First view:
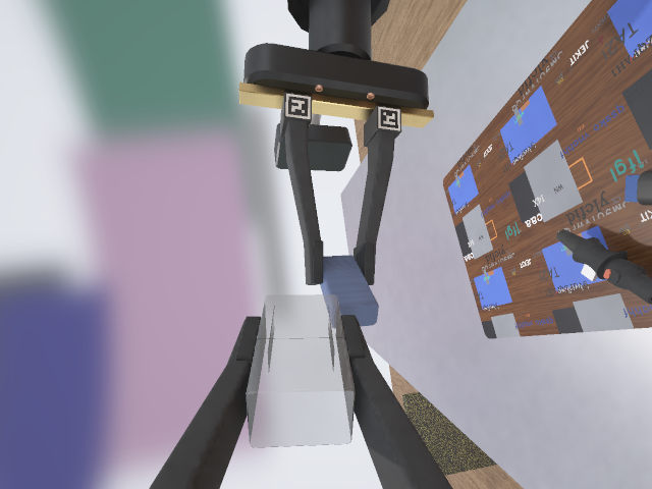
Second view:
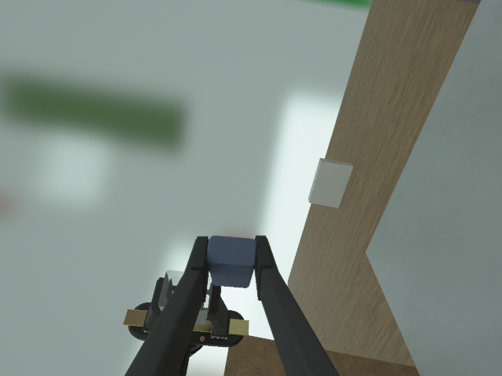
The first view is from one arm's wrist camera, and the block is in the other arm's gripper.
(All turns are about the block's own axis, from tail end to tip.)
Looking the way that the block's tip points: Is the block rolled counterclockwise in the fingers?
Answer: no
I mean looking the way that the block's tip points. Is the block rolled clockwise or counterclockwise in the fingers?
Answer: clockwise
